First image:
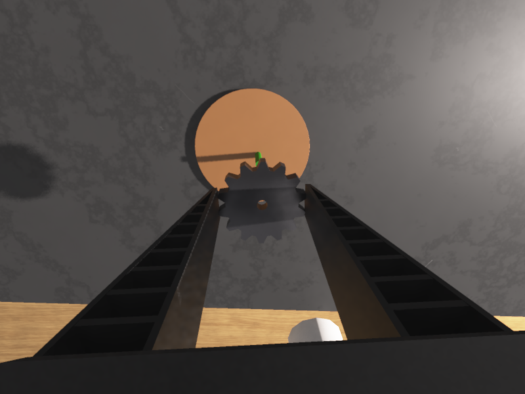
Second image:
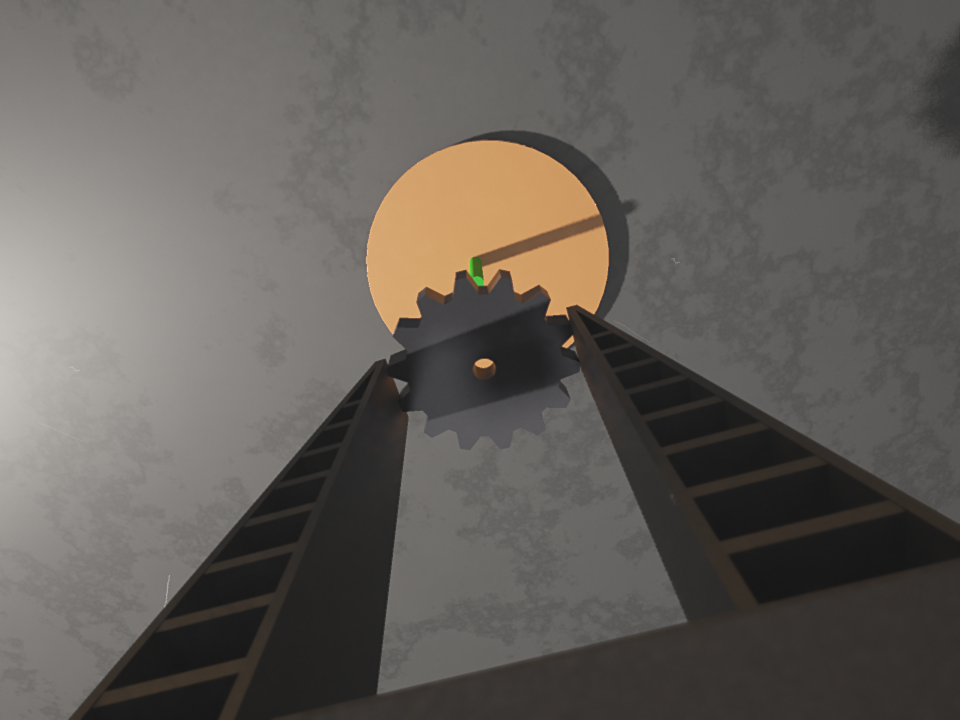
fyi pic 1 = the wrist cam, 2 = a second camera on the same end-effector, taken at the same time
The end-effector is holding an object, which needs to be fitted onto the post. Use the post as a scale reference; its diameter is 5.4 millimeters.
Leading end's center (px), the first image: (261, 199)
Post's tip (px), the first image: (258, 164)
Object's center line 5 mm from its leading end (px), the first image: (262, 203)
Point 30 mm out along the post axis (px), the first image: (260, 177)
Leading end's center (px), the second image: (483, 357)
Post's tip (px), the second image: (476, 283)
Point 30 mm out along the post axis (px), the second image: (479, 310)
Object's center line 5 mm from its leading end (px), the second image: (484, 365)
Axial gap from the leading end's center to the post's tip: 67 mm
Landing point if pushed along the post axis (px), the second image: (477, 283)
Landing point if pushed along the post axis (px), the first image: (258, 164)
